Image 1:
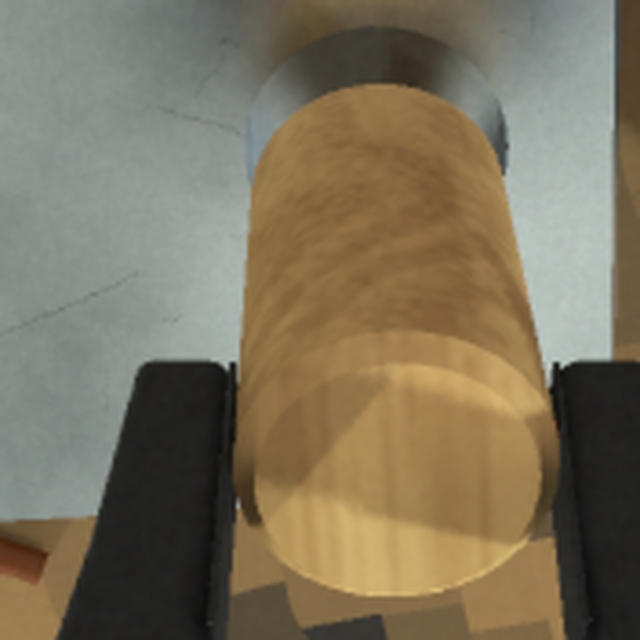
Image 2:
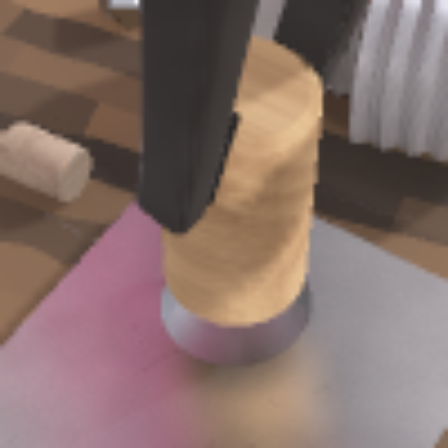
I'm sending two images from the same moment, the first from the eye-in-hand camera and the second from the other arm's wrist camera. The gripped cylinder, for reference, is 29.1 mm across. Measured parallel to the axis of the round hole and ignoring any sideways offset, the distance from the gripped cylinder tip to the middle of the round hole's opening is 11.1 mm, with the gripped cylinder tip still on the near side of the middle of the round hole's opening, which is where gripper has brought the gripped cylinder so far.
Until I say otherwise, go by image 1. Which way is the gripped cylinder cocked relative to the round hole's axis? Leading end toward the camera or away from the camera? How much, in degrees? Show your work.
Leading end at [377, 192]
50 mm back along its center line: [395, 454]
If it were straight, that would be at [386, 433]
The difference has a component of 22.3 px away from the camera
At about 9.46 px/mm, that's 22.3 / 9.46 = 2.4 mm
Its tail end leans asin(2.4 / 50) = 3° that way, so its leading end points toward the camera
Final answer: toward, 3°
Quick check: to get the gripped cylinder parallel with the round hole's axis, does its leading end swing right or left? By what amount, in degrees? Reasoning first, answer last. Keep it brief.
Leading end at [377, 192]
50 mm back along its center line: [395, 454]
If it were straight, that would be at [386, 433]
The difference has a component of 8.6 px right
At about 11.22 px/mm, that's 8.6 / 11.22 = 0.8 mm
Its tail end leans asin(0.8 / 50) = 1° that way, so its leading end points left
Final answer: right, 1°
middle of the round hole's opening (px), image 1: [376, 152]
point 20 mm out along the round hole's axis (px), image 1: [379, 225]
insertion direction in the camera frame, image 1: [-0.01, -0.45, 0.89]
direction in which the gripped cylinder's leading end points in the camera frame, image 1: [-0.03, -0.49, 0.87]
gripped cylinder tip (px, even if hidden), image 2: [234, 271]
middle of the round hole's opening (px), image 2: [236, 302]
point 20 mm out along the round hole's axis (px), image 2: [232, 244]
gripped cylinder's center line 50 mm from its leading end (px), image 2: [238, 104]
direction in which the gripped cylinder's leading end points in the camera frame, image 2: [-0.01, 0.56, 0.83]
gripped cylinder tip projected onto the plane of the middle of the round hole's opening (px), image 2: [236, 303]
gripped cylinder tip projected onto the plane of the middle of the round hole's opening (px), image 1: [375, 153]
